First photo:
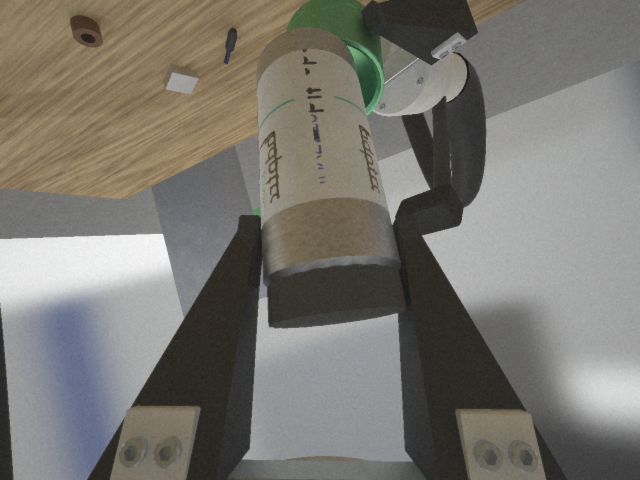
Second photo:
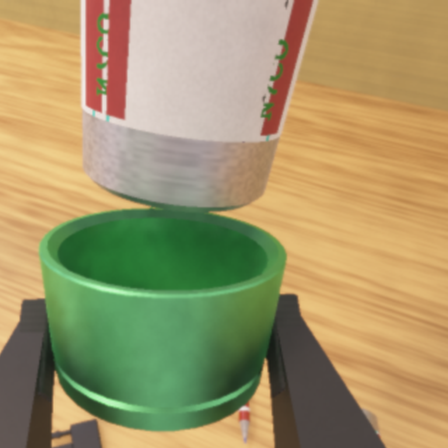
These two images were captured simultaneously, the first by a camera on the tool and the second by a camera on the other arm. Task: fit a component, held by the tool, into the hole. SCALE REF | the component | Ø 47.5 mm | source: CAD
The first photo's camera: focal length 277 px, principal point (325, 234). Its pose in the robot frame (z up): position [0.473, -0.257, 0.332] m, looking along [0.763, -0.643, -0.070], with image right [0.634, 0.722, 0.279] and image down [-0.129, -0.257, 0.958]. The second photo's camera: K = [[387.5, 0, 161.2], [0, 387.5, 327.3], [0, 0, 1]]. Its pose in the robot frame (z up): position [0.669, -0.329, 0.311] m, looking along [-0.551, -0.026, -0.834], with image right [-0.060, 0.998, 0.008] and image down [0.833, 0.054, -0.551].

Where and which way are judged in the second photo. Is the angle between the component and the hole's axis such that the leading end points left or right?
Left
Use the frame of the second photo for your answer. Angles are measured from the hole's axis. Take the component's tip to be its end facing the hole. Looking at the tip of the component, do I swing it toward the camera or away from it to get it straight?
Toward
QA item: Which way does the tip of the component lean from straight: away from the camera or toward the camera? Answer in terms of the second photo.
The tip leans 5° away from the camera.
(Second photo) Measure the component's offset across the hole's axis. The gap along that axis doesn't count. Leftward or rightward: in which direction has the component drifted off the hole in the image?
Rightward
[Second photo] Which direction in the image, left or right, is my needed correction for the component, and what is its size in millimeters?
Left, 2.0 mm
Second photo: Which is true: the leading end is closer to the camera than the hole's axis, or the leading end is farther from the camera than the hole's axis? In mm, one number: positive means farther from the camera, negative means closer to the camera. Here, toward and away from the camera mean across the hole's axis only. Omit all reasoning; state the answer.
20.2
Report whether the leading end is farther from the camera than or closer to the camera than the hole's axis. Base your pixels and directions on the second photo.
Farther
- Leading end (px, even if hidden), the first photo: (306, 77)
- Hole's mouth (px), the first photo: (332, 90)
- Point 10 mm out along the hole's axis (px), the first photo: (332, 104)
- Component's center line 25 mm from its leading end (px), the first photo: (311, 116)
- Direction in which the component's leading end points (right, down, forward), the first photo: [-0.12, -0.92, 0.37]
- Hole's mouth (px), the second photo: (163, 239)
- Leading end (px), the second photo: (173, 180)
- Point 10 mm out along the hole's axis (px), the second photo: (164, 195)
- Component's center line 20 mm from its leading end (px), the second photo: (185, 93)
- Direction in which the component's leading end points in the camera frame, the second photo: [-0.12, 0.79, 0.60]
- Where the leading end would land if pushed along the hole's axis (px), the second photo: (172, 215)
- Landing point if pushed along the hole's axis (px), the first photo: (307, 63)
